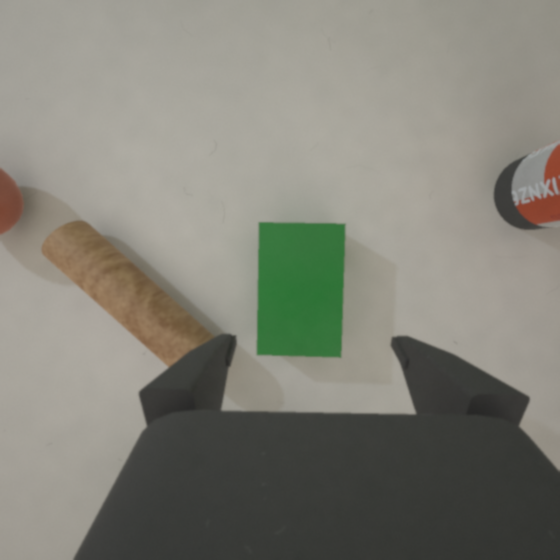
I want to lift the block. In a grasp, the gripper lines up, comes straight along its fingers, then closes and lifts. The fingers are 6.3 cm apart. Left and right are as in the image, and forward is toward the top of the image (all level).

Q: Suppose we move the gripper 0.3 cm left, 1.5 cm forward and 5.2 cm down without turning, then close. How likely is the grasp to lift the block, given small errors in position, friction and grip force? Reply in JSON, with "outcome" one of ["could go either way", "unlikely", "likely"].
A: {"outcome": "likely"}

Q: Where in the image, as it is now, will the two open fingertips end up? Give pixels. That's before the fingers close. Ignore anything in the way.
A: (248, 290) and (355, 291)

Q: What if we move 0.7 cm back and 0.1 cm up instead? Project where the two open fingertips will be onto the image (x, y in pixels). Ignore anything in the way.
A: (236, 357) and (391, 359)
